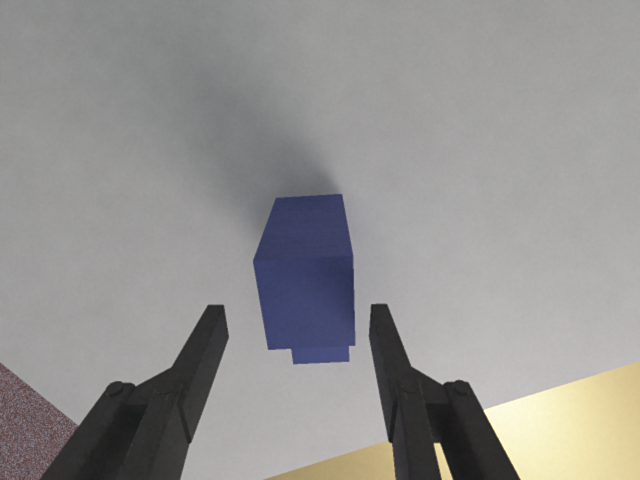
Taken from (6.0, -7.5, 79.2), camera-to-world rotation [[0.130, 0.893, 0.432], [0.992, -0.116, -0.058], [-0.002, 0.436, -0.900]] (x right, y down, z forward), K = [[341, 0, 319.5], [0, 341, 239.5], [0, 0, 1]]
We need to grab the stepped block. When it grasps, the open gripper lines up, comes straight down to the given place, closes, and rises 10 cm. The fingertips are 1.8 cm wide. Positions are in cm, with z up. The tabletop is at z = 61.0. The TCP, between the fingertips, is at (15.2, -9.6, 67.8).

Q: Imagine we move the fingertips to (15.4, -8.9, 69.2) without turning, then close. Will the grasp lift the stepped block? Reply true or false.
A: false

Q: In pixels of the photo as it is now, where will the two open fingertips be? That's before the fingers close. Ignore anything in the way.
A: (236, 348) and (392, 348)

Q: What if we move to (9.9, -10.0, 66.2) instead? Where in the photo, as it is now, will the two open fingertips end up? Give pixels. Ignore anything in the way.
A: (193, 190) and (345, 190)

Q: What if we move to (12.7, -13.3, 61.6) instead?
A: (178, 221) and (285, 220)

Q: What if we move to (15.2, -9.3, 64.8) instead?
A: (247, 281) and (368, 281)

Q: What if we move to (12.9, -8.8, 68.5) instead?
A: (227, 282) and (389, 281)
